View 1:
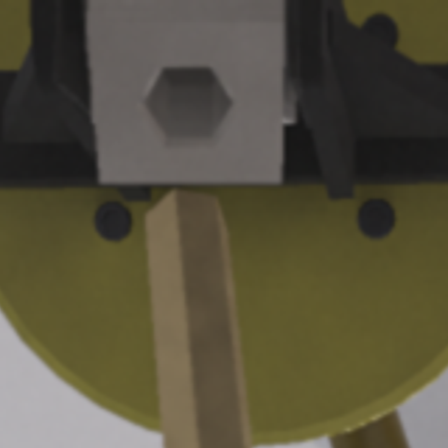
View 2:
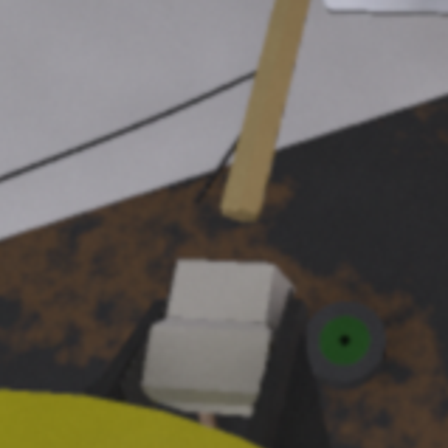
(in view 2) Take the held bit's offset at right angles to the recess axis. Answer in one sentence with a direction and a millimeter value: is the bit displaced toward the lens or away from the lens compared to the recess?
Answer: It is displaced 4.6 mm toward the lens.

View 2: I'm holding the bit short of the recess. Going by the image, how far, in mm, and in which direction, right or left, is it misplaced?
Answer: 1.7 mm, left

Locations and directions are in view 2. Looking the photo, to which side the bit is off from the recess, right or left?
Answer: Left

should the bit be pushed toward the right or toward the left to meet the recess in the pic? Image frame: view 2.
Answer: toward the right

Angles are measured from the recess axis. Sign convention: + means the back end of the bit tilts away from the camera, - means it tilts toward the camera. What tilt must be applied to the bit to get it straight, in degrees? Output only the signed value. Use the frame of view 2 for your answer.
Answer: +4

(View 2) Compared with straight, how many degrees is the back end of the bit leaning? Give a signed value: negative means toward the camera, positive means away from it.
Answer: -4°

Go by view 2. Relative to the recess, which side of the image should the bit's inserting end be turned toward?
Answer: Right
